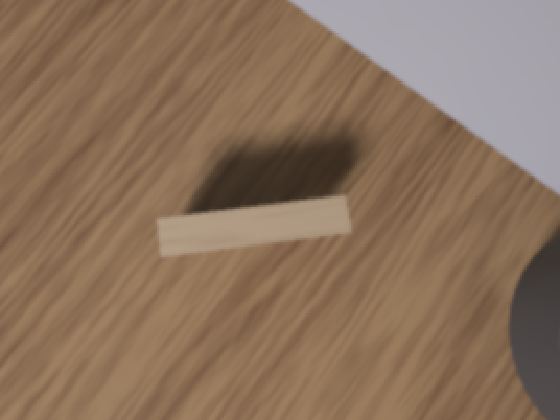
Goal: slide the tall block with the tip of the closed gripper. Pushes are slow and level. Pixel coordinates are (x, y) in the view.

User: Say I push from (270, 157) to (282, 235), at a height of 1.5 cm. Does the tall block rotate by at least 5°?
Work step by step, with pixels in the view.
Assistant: In the view, it goes mostly down.
The center of mass is at (246, 229). Projected to the push's height, it's at (242, 232).
The push's line passes right of the center of mass.
Pushing down, right of the center of mass, turns it clockwise.
Answer: Yes.
